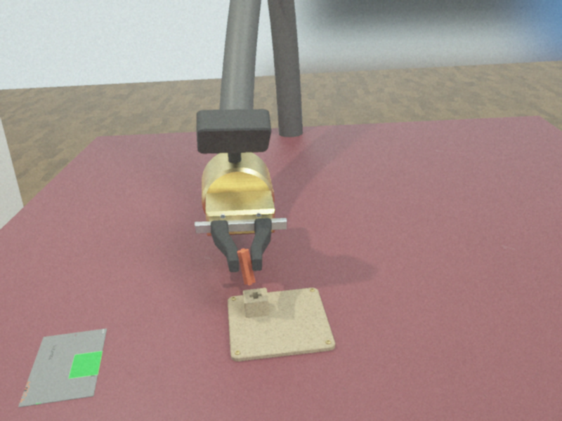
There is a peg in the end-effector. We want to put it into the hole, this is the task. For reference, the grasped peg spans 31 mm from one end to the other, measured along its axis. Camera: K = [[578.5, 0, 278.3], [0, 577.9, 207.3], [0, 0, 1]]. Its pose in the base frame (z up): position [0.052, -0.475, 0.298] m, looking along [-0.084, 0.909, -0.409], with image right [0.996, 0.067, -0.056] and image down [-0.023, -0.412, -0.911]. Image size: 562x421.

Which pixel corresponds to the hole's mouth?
(255, 295)

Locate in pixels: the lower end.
(249, 283)

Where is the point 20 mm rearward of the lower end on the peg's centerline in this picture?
(245, 261)

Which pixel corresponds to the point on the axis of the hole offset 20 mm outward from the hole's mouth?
(253, 275)

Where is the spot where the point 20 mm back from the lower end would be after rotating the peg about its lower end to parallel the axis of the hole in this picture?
(248, 263)

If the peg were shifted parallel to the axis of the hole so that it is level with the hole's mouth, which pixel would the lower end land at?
(251, 297)

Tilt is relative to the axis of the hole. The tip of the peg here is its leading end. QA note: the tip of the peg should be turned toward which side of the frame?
Left

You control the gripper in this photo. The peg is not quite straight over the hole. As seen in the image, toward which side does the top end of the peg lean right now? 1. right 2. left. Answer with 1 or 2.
2

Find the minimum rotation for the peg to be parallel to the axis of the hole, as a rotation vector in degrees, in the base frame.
[8, 8, 0]

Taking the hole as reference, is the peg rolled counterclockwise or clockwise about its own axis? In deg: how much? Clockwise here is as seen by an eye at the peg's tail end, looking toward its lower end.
Unclear from this view: probably between 22° clockwise and 17° counterclockwise. A closer look or another angle would help.

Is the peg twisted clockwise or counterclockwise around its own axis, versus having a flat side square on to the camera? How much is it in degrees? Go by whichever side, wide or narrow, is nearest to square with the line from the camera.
Unclear from this view: probably between 27° clockwise and 12° counterclockwise. I'd look again from closer, or from another side.

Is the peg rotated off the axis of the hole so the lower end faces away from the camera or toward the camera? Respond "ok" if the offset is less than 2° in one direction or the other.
Toward

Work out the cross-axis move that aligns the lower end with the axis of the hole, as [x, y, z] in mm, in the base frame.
[3.5, 2.6, 0.0]

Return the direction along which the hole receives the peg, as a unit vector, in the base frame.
[0.00, 0.00, -1.00]

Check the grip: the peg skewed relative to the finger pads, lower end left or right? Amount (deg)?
Right, 10°

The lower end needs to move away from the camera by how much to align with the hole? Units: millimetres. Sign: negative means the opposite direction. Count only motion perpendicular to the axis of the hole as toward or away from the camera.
+2.0

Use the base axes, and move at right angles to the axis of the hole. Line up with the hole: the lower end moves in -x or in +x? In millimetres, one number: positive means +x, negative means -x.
+3.5

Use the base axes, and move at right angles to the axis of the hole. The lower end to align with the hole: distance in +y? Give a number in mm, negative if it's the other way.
+2.6

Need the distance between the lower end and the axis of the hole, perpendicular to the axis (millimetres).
4.4 mm
